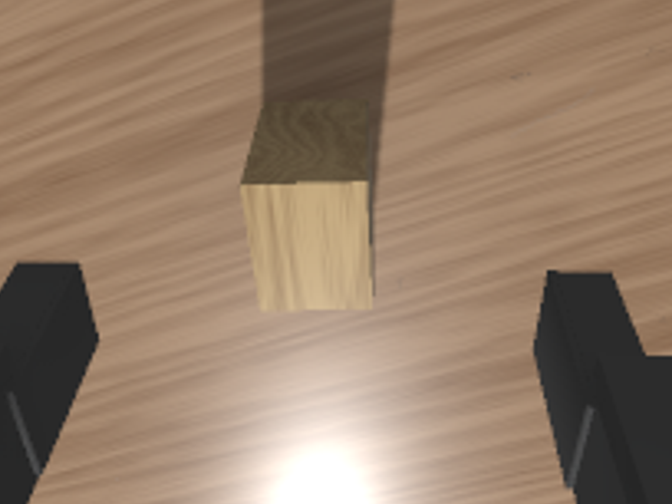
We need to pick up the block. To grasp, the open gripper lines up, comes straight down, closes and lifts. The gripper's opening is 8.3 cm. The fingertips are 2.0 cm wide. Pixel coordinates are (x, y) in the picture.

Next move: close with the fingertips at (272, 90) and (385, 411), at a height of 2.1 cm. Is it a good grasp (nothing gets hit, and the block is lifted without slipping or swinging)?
Yes
